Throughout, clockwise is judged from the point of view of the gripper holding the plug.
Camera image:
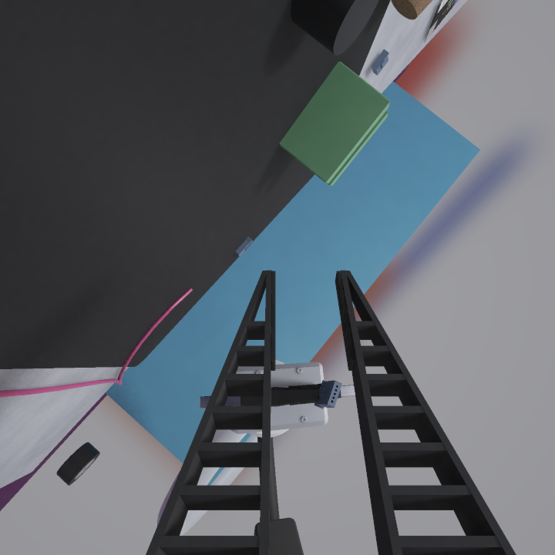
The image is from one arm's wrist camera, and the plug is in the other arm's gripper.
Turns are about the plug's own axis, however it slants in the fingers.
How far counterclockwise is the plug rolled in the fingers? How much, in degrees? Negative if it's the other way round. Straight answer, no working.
27
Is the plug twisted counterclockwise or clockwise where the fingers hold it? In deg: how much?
Counterclockwise, 27 deg
